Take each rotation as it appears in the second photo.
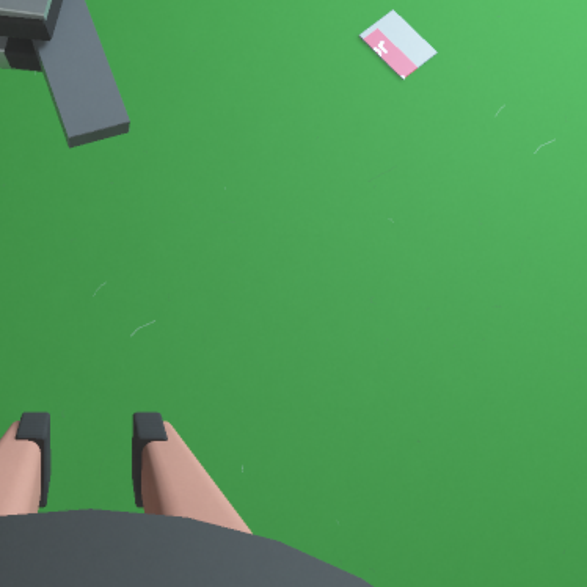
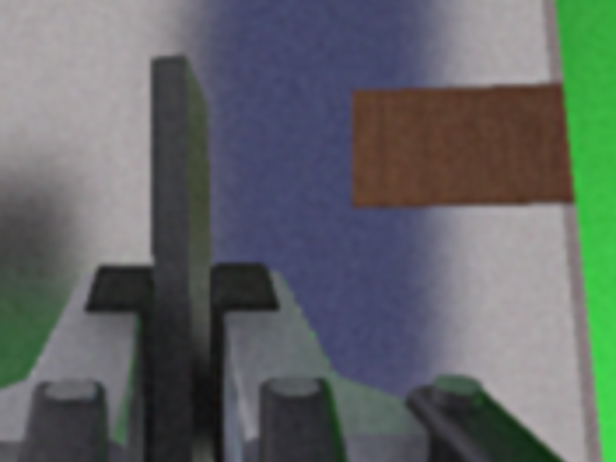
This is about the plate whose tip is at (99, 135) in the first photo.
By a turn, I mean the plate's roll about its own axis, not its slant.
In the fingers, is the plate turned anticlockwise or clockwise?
Anticlockwise
